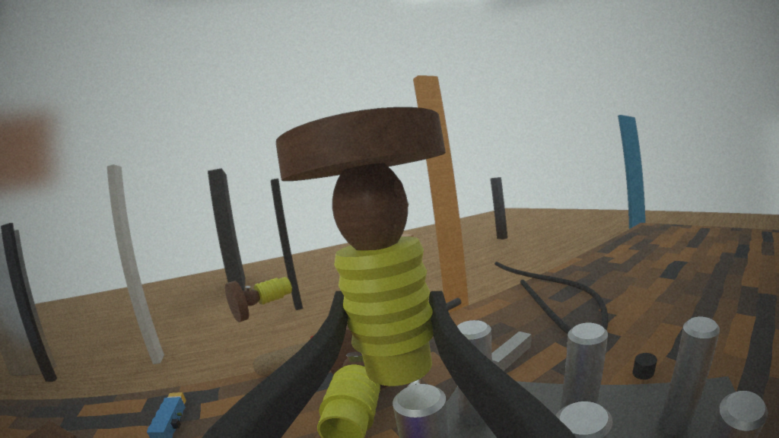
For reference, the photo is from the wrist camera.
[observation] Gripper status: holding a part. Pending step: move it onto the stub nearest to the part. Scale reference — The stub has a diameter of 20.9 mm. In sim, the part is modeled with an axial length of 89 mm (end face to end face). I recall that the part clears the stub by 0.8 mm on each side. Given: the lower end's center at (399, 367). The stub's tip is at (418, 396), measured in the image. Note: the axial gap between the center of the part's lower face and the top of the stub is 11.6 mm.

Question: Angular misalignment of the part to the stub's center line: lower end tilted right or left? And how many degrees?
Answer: right, 1 degree
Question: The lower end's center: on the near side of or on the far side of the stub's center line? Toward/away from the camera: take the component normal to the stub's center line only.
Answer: far side
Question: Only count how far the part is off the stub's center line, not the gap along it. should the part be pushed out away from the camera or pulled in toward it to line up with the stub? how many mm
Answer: pulled in toward the camera, 6 mm
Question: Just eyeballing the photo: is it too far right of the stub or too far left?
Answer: It's too far left.
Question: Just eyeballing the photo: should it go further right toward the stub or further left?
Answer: It should go further right.
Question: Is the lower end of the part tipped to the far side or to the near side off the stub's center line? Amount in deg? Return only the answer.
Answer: 0 degrees
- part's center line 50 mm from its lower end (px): (376, 243)
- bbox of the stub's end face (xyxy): [397, 384, 440, 409]
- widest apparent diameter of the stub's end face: 43 px
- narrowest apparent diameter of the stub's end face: 25 px
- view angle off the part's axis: 58 degrees
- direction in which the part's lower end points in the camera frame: [0.16, 0.98, 0.10]
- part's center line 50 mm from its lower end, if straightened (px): (379, 242)
